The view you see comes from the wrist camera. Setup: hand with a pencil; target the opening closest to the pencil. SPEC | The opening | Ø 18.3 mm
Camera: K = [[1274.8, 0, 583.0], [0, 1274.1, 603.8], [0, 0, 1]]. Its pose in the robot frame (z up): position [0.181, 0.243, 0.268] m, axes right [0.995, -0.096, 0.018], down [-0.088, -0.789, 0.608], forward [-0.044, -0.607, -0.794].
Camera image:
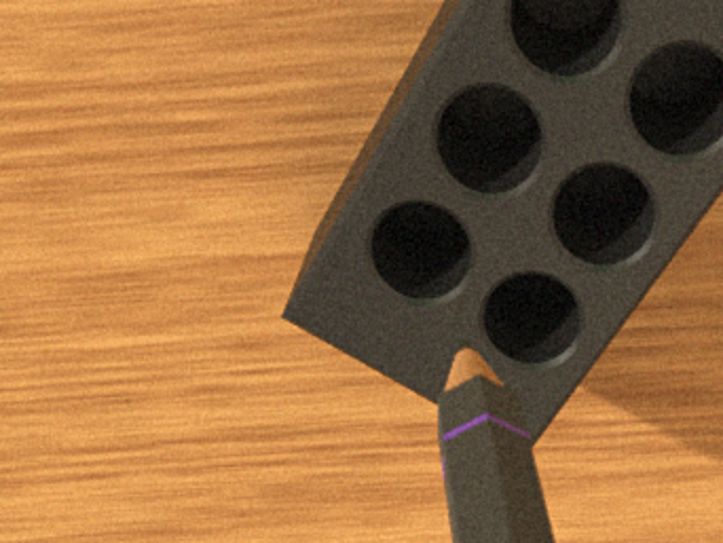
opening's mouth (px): (489, 143)
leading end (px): (464, 343)
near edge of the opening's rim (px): (496, 89)
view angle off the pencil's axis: 26.4 degrees
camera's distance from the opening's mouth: 23.5 cm
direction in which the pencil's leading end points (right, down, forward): [-0.16, -0.61, 0.78]
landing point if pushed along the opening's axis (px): (489, 143)
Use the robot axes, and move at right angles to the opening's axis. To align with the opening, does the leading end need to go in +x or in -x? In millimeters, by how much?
0 mm
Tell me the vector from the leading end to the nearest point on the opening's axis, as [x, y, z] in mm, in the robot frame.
[0.0, 0.0, 0.0]
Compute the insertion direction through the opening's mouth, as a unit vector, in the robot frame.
[0.00, 0.00, -1.00]
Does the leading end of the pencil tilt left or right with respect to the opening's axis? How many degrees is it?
left, 8.0 degrees
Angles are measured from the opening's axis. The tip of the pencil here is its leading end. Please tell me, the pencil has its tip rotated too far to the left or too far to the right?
Too far to the left.
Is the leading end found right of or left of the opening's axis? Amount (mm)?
0 mm
